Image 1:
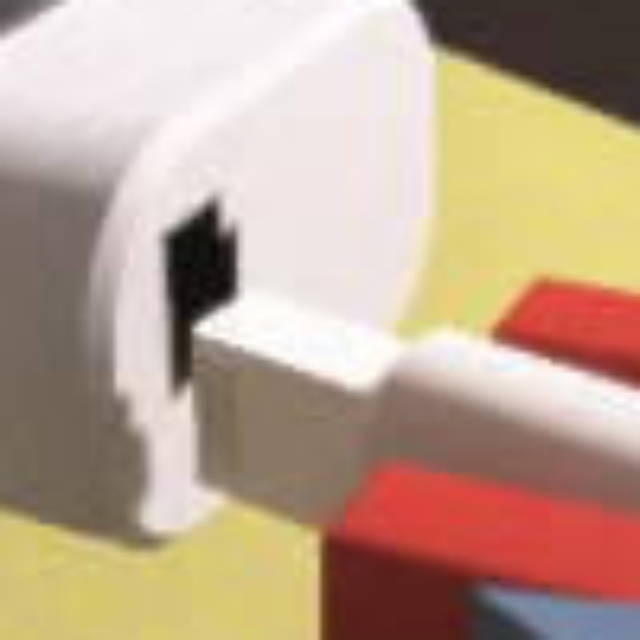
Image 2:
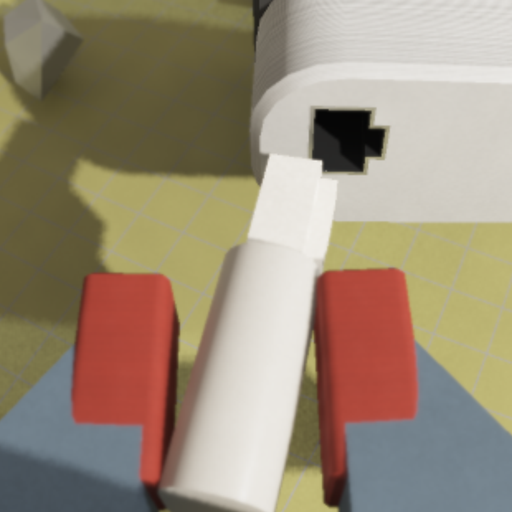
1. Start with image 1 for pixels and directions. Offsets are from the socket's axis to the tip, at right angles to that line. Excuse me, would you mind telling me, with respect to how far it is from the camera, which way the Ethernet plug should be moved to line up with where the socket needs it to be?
Farther from the camera
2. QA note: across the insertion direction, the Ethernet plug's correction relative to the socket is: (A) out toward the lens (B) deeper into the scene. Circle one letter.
B
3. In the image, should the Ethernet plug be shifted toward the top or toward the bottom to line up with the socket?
Toward the top
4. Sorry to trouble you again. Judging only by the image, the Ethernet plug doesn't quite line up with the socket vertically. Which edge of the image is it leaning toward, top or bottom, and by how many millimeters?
Bottom, 5.4 mm
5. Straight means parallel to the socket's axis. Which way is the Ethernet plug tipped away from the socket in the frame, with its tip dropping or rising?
rising
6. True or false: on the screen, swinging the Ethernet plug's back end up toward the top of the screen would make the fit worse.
False
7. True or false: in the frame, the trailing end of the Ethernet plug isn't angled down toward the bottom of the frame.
False
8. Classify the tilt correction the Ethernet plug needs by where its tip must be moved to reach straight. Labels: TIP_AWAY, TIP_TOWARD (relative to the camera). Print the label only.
TIP_TOWARD
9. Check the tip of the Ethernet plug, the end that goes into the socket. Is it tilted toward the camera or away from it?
Away from it
